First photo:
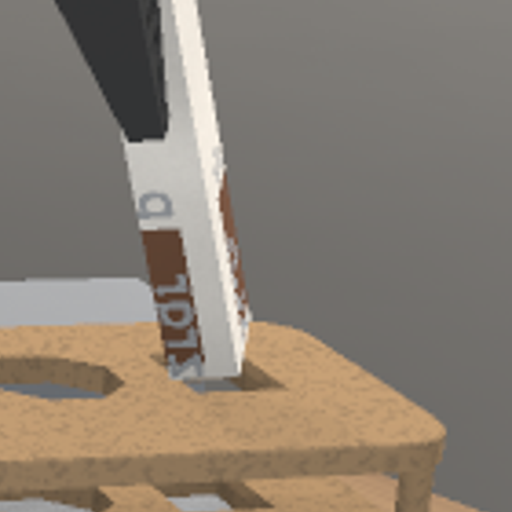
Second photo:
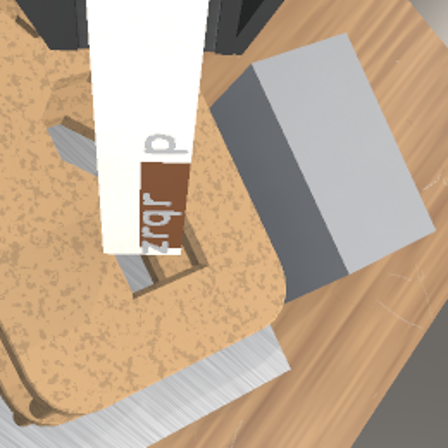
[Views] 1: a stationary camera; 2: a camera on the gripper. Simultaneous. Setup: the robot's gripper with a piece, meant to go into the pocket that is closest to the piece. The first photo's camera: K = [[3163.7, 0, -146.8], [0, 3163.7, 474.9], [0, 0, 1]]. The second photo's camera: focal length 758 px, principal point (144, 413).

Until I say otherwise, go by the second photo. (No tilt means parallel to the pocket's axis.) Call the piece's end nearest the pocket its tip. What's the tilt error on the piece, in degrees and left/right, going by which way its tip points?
21° right
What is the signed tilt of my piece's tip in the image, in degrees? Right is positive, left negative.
21°
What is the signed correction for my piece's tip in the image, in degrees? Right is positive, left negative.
-21°
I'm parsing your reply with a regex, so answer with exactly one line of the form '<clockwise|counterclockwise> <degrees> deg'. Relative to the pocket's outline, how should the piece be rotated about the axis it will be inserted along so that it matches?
counterclockwise 32 deg
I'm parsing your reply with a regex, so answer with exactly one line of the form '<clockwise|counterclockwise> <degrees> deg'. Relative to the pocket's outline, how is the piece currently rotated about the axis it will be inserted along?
clockwise 32 deg
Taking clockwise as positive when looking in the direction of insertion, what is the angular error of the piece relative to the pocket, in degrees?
32°
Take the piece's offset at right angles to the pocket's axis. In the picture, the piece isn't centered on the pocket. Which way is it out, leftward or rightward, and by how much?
Leftward, 4.9 mm
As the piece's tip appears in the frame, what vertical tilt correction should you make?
Tip tilted up
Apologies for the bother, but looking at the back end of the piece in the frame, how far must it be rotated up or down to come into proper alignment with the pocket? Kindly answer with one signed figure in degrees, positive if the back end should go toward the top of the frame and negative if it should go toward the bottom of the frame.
-12°
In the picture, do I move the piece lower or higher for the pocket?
Move it lower in the picture.
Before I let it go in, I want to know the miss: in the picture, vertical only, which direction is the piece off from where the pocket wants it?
Up
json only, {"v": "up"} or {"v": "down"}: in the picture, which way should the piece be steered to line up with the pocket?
{"v": "down"}
